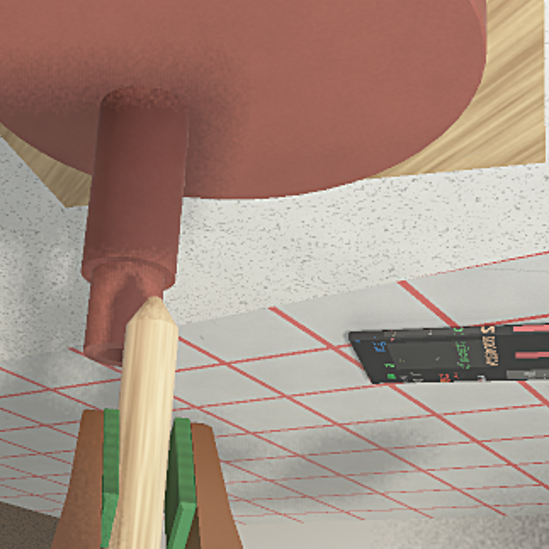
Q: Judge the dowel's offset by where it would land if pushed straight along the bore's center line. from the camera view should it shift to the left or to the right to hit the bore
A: to the left
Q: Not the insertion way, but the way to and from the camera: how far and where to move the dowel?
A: 44.5 mm farther from the camera
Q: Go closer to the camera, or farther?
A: Farther.
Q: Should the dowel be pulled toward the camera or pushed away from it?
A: pushed
